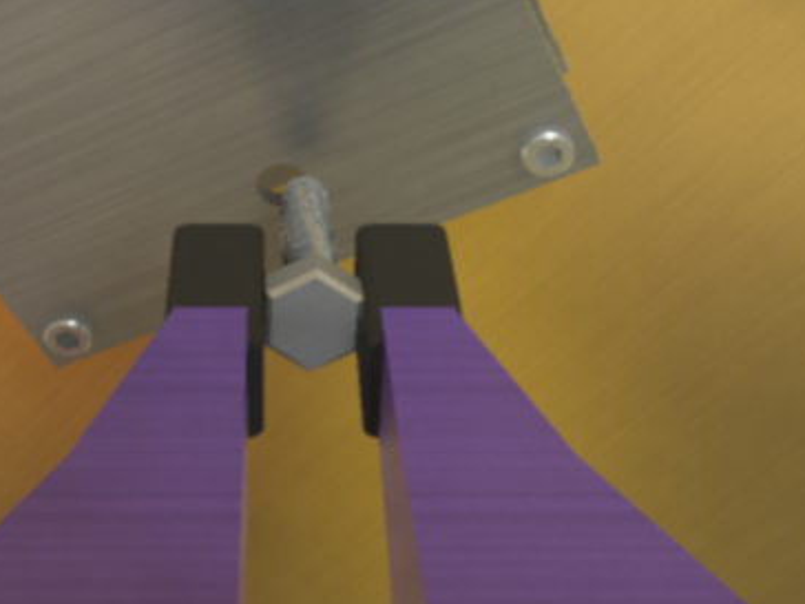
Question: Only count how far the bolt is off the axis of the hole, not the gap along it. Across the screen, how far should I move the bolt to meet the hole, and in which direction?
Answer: 2.7 mm to the left
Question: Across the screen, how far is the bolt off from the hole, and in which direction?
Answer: 2.7 mm to the right
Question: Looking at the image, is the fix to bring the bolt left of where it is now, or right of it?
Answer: The fix is to bring it left.
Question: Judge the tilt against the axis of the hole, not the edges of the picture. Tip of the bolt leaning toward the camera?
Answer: No
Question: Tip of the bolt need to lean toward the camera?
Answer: Yes
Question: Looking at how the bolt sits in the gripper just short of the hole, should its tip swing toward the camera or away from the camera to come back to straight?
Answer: Its tip should swing 18.8° toward the camera.
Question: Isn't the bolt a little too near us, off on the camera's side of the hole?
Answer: Yes
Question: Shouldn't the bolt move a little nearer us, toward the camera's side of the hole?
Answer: No
